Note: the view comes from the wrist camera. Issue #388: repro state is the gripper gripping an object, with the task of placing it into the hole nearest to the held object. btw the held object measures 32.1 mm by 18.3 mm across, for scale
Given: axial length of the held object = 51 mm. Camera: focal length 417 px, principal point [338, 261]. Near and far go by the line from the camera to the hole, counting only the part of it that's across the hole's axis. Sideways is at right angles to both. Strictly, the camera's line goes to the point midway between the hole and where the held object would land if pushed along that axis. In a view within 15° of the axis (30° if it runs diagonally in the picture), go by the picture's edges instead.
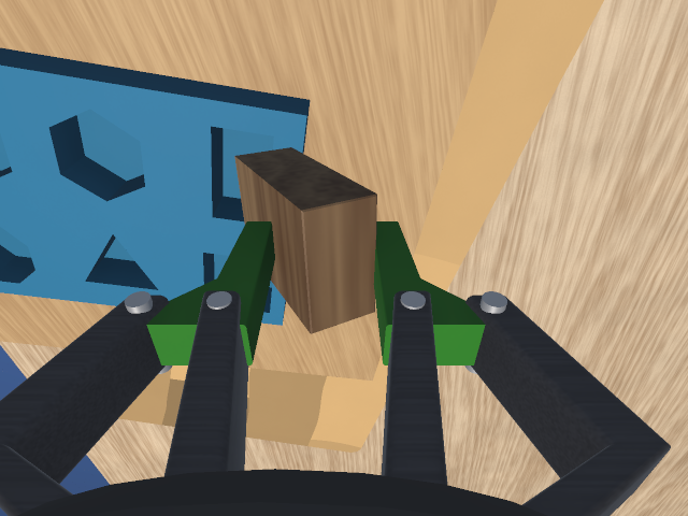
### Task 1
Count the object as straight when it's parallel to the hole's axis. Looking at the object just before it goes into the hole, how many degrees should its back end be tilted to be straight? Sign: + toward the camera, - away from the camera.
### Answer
-19°
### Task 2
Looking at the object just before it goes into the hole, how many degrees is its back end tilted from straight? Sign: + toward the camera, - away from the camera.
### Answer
+19°
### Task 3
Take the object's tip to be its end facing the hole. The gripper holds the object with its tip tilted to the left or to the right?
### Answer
The tip is tilted to the left.
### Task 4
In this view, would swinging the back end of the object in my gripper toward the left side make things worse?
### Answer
No
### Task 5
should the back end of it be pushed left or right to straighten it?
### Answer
left
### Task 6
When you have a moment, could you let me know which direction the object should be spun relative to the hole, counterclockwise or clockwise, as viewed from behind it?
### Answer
Clockwise
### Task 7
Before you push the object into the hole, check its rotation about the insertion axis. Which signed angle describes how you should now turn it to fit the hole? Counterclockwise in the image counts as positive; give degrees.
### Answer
-9°
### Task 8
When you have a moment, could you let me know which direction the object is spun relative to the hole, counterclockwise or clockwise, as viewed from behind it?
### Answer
Counterclockwise
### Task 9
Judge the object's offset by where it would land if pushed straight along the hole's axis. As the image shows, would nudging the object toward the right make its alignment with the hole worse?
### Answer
Yes
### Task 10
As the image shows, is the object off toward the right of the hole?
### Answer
Yes
